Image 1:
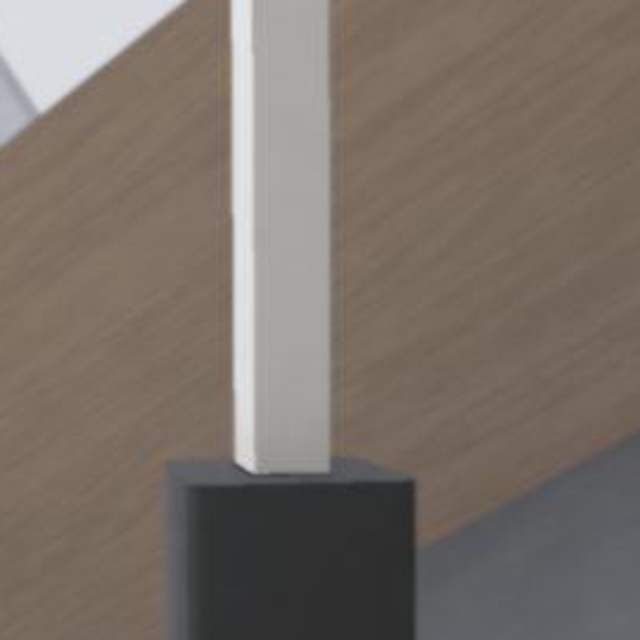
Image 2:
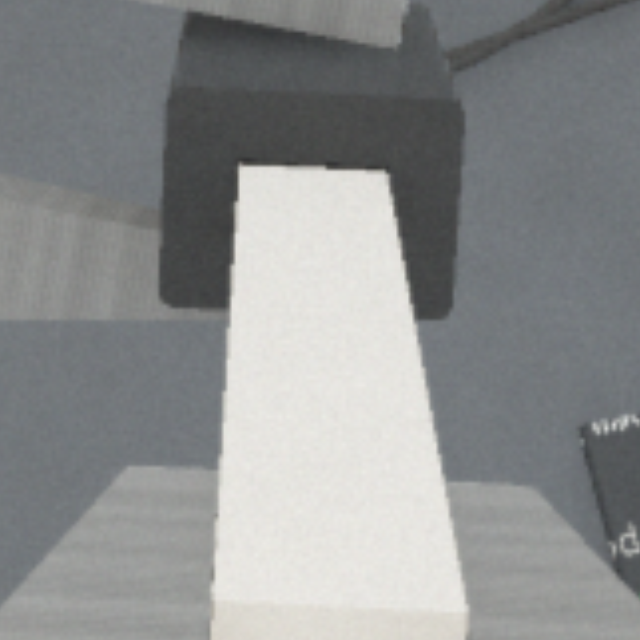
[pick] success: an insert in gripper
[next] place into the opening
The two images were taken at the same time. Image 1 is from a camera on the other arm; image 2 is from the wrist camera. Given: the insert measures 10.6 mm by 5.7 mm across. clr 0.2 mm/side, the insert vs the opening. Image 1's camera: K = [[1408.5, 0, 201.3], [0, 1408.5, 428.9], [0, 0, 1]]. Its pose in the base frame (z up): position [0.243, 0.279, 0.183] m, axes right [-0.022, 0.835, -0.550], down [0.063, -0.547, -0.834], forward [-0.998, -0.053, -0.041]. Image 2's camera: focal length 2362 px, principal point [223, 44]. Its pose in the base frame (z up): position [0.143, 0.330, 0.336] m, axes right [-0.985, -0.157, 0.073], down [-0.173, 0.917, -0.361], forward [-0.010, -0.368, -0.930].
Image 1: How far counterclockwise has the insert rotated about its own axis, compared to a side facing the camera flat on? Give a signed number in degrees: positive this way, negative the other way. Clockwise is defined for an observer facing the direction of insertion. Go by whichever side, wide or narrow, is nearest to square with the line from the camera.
9
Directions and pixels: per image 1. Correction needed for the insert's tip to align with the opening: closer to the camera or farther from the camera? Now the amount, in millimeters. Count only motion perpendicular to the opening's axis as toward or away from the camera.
0.0 mm
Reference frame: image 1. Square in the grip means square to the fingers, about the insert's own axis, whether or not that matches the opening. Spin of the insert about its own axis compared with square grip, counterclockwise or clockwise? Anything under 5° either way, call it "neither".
neither
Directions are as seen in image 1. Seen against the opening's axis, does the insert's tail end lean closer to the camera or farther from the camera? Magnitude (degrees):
0°
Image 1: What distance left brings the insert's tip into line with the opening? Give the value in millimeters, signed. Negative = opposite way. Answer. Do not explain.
0.1
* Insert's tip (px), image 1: [280, 466]
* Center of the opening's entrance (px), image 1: [280, 469]
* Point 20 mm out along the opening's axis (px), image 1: [278, 212]
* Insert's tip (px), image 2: [310, 206]
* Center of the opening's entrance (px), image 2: [310, 204]
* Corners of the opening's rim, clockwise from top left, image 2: [236, 159], [389, 167], [384, 249], [232, 241]
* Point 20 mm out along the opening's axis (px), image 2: [314, 284]
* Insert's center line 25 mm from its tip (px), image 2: [316, 310]
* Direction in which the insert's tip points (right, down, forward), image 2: [0.02, -0.19, 0.98]
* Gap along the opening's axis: 0.2 mm
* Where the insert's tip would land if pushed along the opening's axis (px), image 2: [310, 205]
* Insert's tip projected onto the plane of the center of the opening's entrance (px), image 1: [280, 469]
